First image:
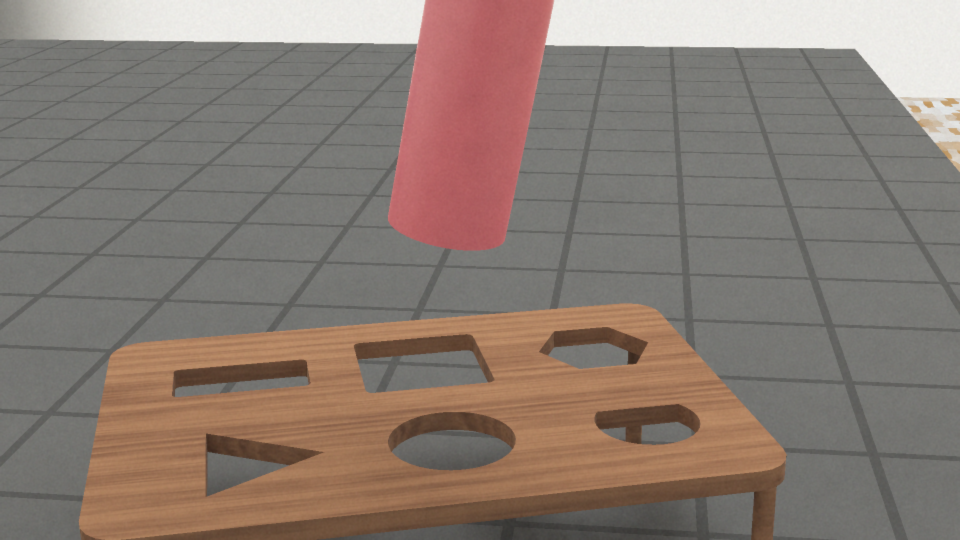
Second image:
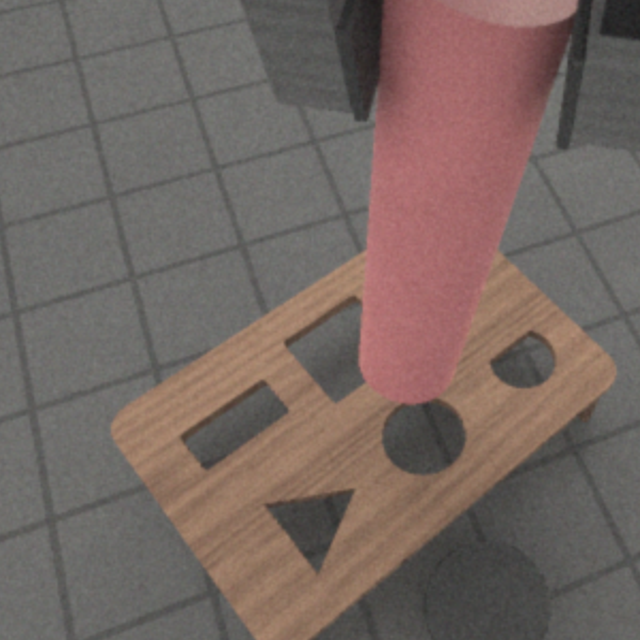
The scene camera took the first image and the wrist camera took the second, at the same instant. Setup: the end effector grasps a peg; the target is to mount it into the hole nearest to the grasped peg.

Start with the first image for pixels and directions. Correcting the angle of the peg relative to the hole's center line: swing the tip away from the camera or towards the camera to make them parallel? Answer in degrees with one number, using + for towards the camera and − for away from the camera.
2

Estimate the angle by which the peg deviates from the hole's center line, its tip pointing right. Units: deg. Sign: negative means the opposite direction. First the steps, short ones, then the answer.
Tip at [446, 227]
50 mm back along its center line: [488, 9]
If it were straight, that would be at [442, 3]
The difference has a component of 45.3 px right
At about 4.7 px/mm, that's 45.3 / 4.7 = 9.6 mm
Its tail end leans asin(9.6 / 50) = 11° that way, so its tip points left
Final answer: -11

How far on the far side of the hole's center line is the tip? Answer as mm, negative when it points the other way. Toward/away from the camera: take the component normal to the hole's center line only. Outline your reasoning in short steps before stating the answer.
The first image: tip at [446, 227], hole at [451, 439]
The second image: tip at [407, 361], hole at [423, 435]
Let g be the gap along the axis, d the offset away from the first image's camera, and s the offset to the right in the first image
s ≈ -0.3 mm
In the first image it looks 47.6 mm out along the axis: 0.89 g + 0.45 d = 47.6
In the second image it looks 21.2 mm out along the axis: 0.37 g + 0.87 d + 0.33 s = 21.2
Solving: g = 52.4 mm, d = 2.2 mm
Final answer: 2.2
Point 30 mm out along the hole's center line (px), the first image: [449, 322]
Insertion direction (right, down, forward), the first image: [0.01, 0.94, 0.33]
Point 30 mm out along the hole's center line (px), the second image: [418, 400]
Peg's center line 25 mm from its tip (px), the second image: [418, 308]
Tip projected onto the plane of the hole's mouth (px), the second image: [420, 430]
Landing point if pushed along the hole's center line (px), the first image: [450, 435]
